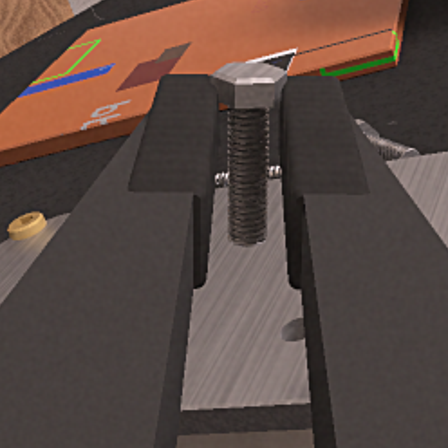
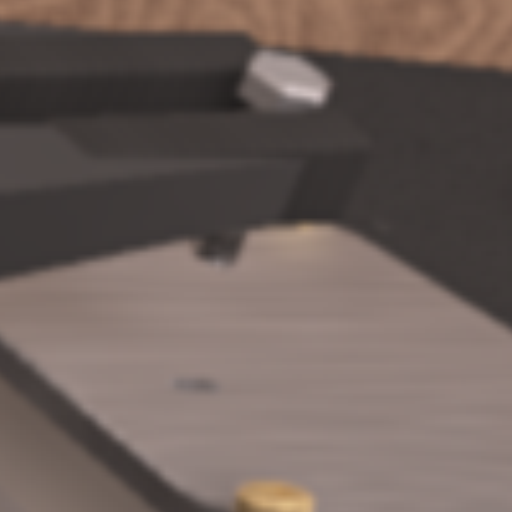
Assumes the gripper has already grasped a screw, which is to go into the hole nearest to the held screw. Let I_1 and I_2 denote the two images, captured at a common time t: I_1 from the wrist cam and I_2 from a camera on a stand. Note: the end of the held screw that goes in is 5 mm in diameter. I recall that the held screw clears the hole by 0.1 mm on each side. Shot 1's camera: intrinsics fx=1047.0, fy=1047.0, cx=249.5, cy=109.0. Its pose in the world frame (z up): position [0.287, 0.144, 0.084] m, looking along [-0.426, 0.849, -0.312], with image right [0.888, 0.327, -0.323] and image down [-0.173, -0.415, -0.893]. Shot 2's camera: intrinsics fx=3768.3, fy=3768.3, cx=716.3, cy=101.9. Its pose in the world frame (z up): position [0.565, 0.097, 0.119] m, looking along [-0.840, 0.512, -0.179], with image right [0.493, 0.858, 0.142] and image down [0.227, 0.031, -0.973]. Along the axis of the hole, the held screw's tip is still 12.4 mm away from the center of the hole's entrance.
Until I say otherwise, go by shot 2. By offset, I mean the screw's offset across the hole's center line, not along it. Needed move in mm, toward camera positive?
3.8 mm

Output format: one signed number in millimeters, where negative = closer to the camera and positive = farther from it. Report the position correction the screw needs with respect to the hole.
-3.8

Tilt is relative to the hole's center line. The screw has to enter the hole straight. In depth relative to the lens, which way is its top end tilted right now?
Toward the lens
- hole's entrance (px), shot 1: [299, 328]
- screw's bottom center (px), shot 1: [247, 239]
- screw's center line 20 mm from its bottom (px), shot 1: [249, 82]
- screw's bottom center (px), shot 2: [212, 255]
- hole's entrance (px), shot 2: [195, 385]
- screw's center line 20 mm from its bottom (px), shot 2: [285, 85]
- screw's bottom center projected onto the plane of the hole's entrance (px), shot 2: [197, 375]
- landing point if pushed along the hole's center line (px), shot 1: [279, 323]
